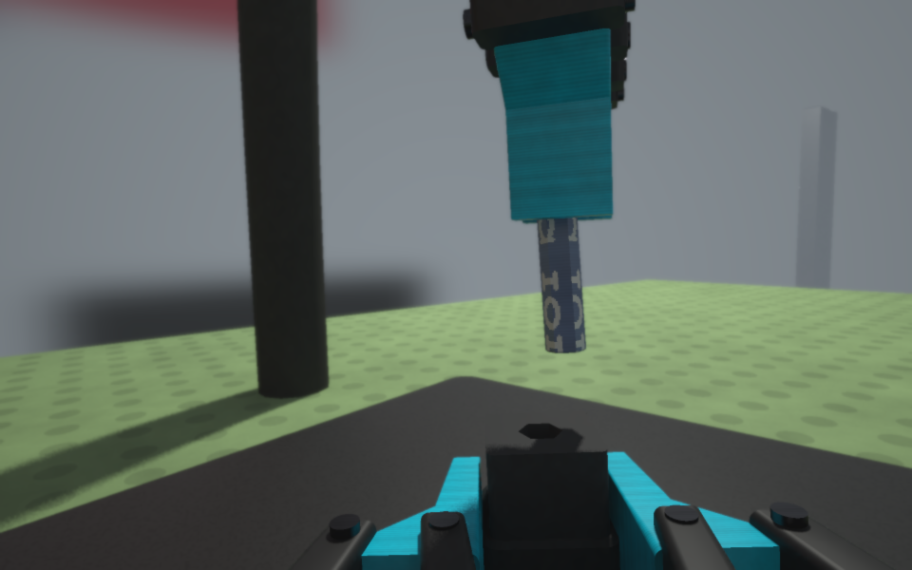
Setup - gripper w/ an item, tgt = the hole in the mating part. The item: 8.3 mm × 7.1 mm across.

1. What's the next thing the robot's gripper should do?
Swing the item's tail end 6 degrees towards the camera, pivoting on its tip. Roll it 9 degrees counterclockwise, as seen from its tail end. Shift the item 6 mm left and 8 mm towards the camera. Then guide it straight in.
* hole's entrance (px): (540, 430)
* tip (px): (565, 351)
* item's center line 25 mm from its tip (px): (557, 230)
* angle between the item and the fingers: 5 degrees
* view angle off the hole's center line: 68 degrees
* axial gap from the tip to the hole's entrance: 14 mm
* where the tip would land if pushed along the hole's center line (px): (568, 416)
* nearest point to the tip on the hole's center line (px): (537, 360)
